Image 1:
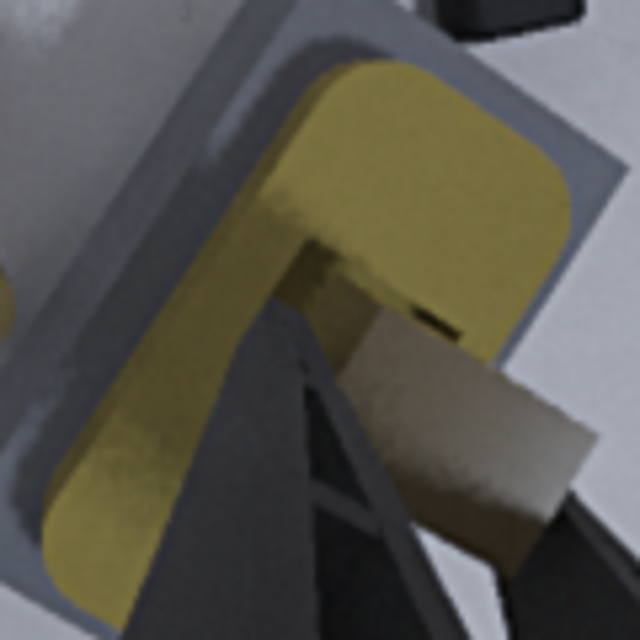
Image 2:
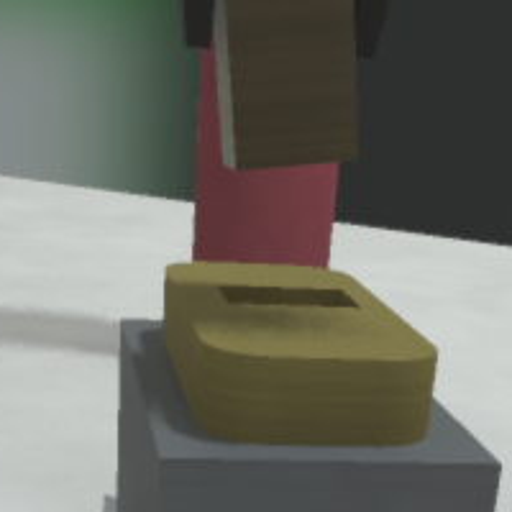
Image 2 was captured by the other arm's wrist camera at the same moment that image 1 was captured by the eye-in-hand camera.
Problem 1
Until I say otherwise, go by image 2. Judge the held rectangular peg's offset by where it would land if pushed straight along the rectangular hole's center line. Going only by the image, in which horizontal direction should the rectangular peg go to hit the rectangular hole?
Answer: Rightward

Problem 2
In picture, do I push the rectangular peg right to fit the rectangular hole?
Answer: Yes

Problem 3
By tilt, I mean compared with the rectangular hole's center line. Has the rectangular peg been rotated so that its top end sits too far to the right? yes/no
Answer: no

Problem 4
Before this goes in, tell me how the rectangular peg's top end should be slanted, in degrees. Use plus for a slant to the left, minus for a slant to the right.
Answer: -7°
